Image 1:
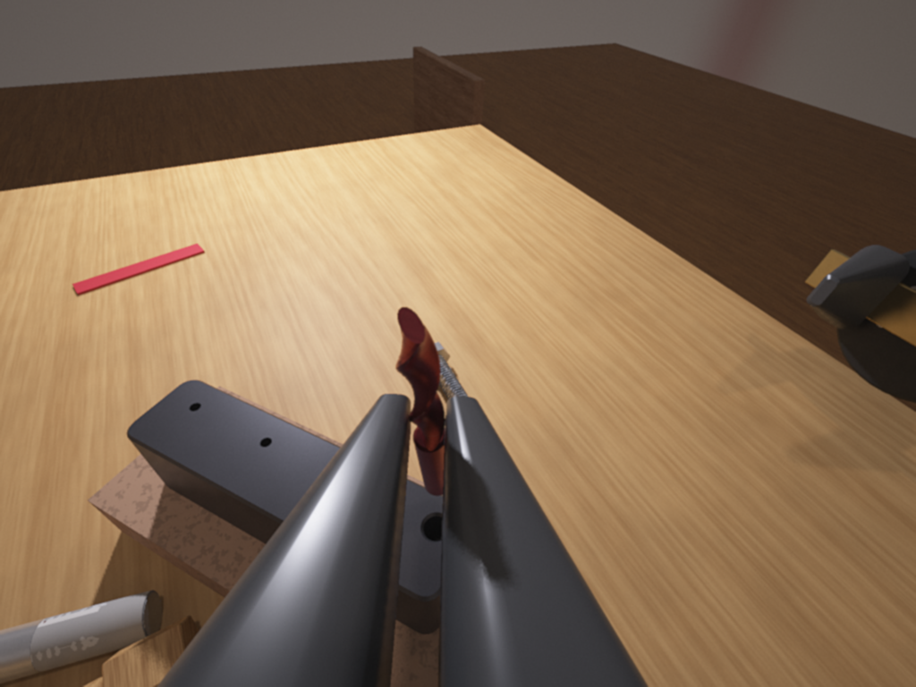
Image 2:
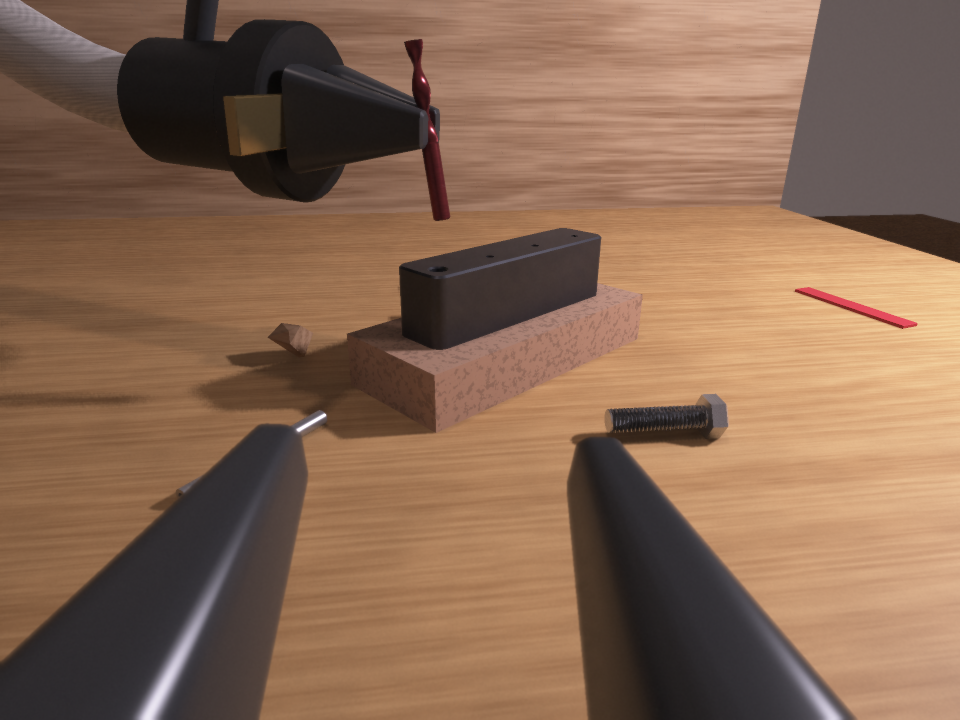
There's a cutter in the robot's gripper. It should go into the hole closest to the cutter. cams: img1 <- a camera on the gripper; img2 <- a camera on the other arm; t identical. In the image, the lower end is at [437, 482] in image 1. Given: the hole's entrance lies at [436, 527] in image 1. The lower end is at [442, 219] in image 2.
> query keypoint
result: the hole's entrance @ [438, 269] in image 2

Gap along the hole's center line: 25.1 mm
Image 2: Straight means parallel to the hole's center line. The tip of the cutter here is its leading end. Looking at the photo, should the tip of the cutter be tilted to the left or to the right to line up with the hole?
To the left.
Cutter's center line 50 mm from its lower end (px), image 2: [424, 111]
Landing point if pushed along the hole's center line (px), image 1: [436, 519]
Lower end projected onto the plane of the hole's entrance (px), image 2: [443, 269]
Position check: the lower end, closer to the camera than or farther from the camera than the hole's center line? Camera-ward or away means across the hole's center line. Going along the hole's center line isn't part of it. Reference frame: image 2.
Closer
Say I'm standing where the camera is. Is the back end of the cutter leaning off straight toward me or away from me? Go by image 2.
Away
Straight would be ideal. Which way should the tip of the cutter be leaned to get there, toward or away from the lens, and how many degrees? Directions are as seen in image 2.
Away from the lens, 7.7°
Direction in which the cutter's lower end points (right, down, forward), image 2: [0.15, 0.95, 0.28]
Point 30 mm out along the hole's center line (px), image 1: [437, 483]
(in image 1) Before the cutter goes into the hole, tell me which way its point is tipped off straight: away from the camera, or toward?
Away
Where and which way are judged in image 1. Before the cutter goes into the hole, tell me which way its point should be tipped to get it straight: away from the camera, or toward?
Toward
